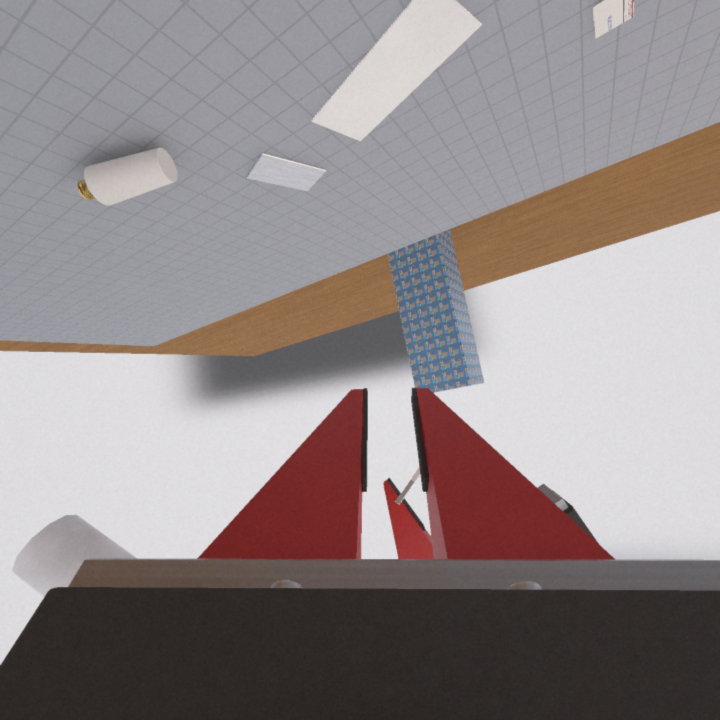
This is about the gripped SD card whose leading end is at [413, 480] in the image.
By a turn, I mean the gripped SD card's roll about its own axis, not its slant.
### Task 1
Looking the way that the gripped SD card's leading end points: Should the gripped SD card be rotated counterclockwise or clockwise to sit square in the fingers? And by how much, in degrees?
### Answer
20° counterclockwise

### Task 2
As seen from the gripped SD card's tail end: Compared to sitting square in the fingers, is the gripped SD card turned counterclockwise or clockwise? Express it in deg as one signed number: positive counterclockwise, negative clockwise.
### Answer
-20

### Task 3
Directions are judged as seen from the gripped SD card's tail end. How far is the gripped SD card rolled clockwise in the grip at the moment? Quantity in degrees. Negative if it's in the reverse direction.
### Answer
20
